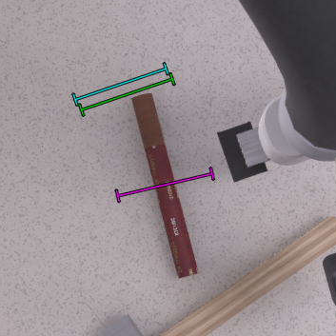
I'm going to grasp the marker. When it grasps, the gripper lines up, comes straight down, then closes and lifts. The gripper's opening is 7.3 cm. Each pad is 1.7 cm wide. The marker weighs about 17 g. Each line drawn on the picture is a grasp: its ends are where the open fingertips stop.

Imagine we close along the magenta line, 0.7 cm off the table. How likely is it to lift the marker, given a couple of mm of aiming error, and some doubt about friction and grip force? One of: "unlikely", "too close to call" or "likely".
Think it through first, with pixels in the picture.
Open fingertips: [117, 195] and [212, 173]
Way in: clear.
The fingers overlap it by 1.0 cm from their tips.
Width at the pads: 1.5 cm
Once gripped, the pads press on it head-on.
Weight: about 17 g
Center of mass: [164, 184], 0.0 cm horizontally from the middle of where it's gripped
The pads can hold that.
Answer: likely
